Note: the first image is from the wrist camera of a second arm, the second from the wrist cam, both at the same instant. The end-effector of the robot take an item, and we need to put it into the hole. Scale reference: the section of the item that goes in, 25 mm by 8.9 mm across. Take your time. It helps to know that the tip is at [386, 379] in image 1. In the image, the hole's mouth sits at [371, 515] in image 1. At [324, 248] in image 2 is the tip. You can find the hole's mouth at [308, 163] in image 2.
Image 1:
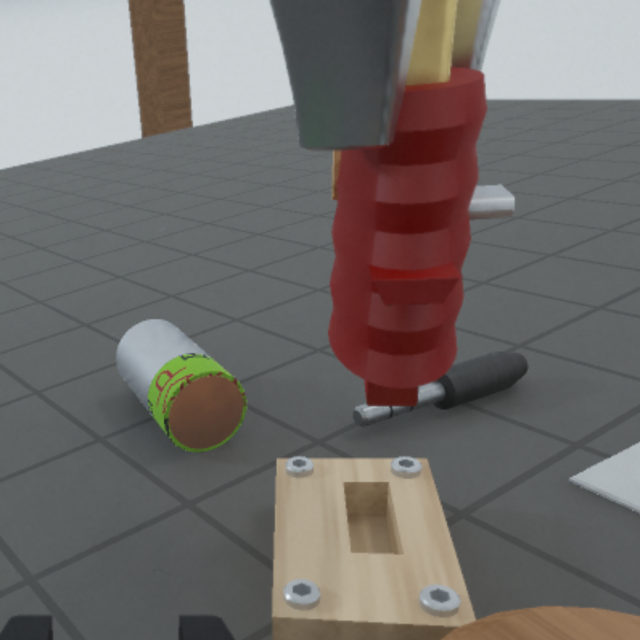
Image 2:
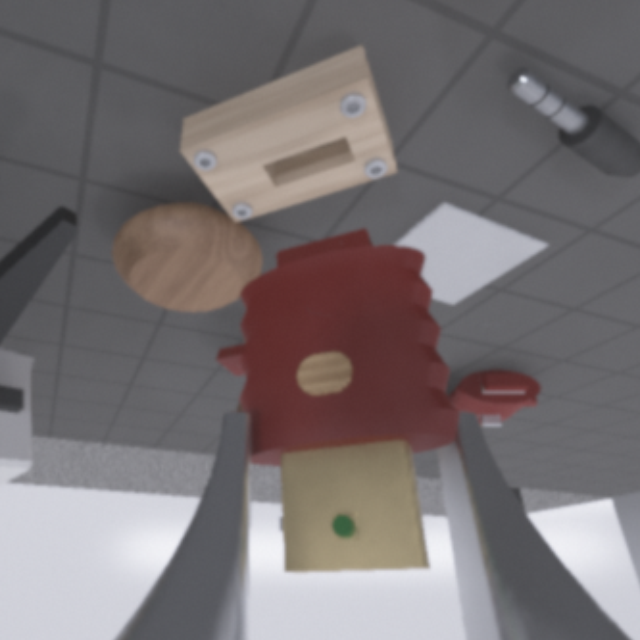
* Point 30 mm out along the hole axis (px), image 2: [313, 242]
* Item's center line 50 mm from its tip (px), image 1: [406, 108]
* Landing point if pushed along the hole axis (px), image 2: [318, 164]
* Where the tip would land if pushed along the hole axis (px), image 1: [378, 508]
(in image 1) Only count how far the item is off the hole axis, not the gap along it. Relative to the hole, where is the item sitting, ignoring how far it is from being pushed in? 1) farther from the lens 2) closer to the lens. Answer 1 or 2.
1
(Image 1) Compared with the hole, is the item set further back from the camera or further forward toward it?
Further back
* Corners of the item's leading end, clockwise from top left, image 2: [278, 250], [364, 227], [371, 246], [289, 266]
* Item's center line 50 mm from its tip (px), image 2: [342, 430]
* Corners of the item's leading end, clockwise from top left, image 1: [361, 355], [402, 355], [415, 406], [367, 406]
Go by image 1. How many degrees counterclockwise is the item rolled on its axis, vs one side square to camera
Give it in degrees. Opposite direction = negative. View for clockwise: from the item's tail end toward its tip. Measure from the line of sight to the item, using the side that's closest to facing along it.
6
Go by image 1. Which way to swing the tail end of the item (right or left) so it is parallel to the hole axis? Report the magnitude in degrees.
Left, 1 degree
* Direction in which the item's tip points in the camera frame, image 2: [-0.01, -0.87, 0.50]
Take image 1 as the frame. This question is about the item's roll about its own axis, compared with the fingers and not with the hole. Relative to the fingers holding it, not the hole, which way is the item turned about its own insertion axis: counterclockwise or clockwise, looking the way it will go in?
Counterclockwise
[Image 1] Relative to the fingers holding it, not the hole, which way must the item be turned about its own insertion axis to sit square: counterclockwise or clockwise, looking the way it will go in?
Clockwise
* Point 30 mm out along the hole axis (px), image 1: [377, 392]
